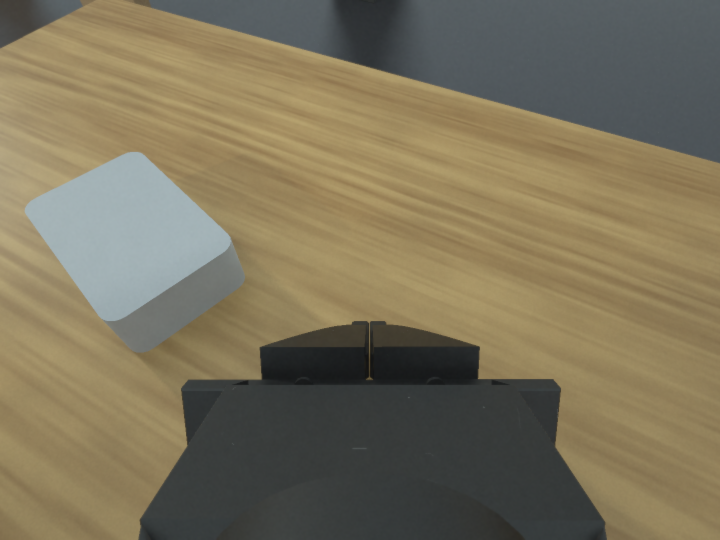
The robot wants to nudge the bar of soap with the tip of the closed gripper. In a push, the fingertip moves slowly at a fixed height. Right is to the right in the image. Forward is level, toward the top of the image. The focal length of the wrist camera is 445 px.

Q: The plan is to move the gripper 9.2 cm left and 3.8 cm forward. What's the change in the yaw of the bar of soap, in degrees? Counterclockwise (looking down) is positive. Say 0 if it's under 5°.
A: 0

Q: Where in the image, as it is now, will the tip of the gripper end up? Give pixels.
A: [166, 259]

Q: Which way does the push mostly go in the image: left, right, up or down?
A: left

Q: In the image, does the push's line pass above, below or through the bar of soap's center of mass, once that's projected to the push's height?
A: Through it
